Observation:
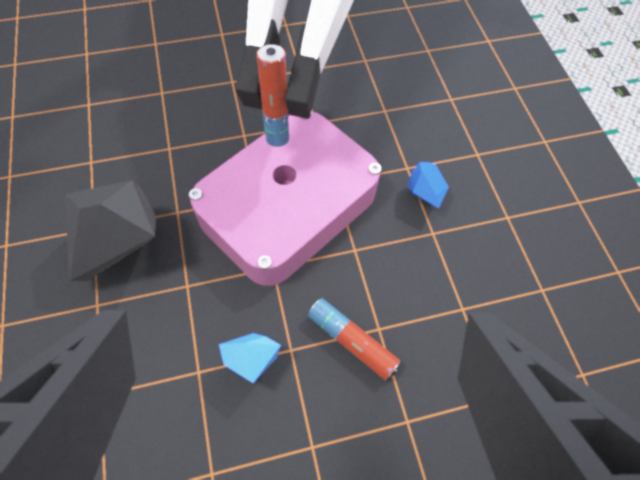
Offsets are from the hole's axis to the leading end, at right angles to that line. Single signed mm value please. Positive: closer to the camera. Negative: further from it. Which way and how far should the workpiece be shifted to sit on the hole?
3.6

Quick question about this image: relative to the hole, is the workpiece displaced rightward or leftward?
It's displaced leftward.

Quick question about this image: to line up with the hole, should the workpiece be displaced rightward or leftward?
It should be displaced rightward.

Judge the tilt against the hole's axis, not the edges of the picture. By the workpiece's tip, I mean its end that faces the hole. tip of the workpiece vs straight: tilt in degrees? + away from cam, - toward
-7°

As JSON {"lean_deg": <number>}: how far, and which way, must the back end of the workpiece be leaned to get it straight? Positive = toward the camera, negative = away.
{"lean_deg": 7}

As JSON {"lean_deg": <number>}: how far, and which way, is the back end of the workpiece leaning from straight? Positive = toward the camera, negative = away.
{"lean_deg": -7}
